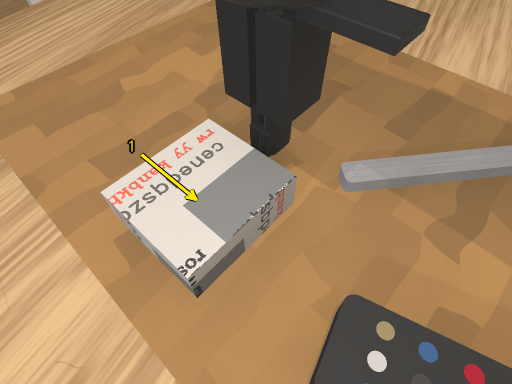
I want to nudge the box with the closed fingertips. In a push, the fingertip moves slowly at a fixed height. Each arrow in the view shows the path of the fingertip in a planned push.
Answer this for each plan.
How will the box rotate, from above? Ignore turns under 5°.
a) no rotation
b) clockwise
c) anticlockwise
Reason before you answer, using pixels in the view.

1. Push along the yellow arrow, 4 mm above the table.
Center of mass: [203, 198]
Path: [142, 155] to [195, 199]
The line of the push goes through the center of mass.
That leaves almost no lever to turn it.
Answer: a
